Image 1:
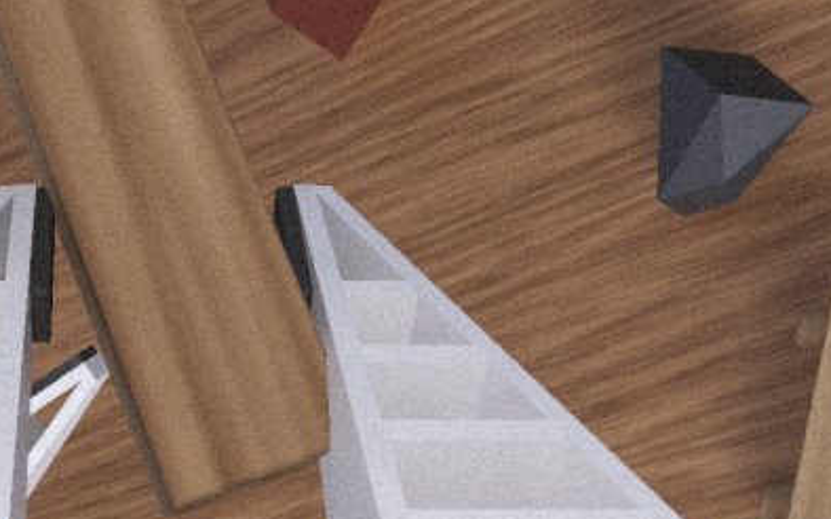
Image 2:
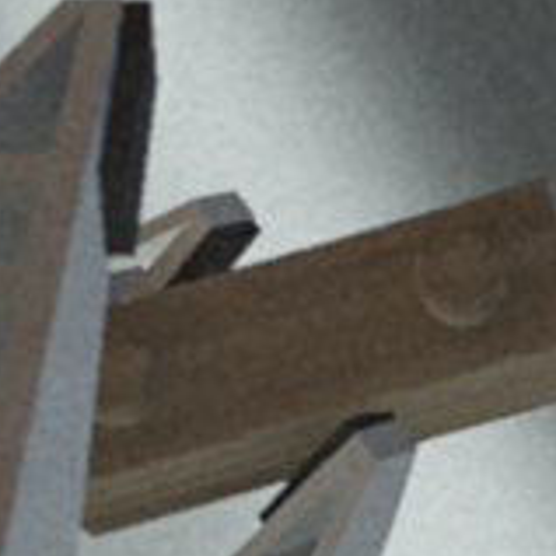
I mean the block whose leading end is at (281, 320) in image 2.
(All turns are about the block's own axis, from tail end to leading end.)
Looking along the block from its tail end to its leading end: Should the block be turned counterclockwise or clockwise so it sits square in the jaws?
clockwise

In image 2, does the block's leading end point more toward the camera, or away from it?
toward

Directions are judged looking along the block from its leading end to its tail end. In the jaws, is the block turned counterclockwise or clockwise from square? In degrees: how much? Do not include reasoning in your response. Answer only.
clockwise, 20 deg
